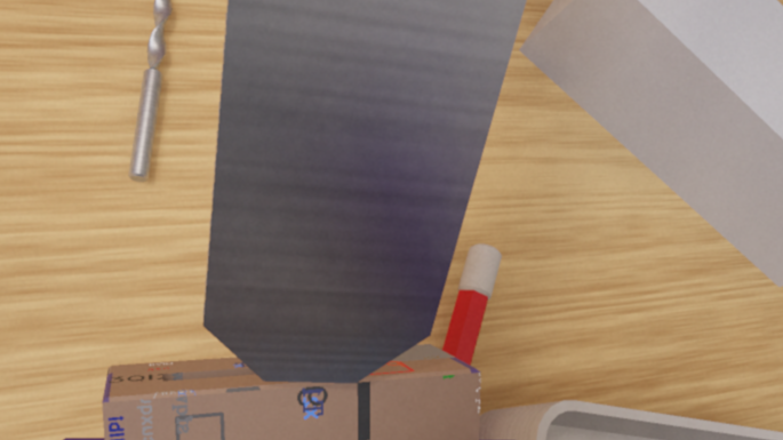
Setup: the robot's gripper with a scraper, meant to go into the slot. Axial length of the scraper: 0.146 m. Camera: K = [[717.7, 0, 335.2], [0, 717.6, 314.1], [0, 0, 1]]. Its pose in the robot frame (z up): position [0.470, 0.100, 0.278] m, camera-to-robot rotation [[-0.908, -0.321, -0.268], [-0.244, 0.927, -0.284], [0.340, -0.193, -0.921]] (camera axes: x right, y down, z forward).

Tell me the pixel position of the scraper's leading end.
[309, 380]

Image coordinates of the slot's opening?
[272, 369]

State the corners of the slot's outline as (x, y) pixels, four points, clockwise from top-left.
[161, 374], [369, 359], [378, 365], [162, 381]

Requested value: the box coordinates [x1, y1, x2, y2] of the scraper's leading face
[263, 376, 355, 383]

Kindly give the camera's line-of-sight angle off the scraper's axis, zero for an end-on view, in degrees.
52.2°

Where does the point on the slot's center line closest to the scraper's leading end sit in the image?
[272, 363]

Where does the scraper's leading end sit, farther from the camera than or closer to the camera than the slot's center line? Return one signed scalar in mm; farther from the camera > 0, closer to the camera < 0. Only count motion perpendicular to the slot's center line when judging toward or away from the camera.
-8.9

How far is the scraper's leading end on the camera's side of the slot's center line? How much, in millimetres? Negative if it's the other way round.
8.9

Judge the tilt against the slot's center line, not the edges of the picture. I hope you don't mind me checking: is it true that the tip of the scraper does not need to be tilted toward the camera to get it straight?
No

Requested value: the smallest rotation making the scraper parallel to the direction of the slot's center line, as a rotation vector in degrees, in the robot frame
[23, 10, 1]

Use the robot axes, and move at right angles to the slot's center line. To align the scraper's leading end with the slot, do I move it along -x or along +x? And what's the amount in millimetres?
+x, 3.1 mm

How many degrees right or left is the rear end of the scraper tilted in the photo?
8.3° right.

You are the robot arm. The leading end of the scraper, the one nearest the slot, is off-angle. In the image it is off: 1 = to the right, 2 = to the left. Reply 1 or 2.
2

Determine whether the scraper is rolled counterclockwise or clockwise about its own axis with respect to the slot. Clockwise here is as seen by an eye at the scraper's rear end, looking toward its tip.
clockwise

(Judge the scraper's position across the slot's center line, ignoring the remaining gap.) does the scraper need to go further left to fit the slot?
yes

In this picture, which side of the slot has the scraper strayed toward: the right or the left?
It has strayed toward the right.

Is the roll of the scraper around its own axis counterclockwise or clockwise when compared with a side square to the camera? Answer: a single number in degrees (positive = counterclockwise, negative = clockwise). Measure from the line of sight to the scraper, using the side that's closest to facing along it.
14.2

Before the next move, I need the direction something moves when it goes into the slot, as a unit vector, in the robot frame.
[-0.37, 0.86, -0.35]

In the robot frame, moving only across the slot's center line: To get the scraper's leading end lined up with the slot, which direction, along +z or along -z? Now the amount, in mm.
-z, 9.3 mm
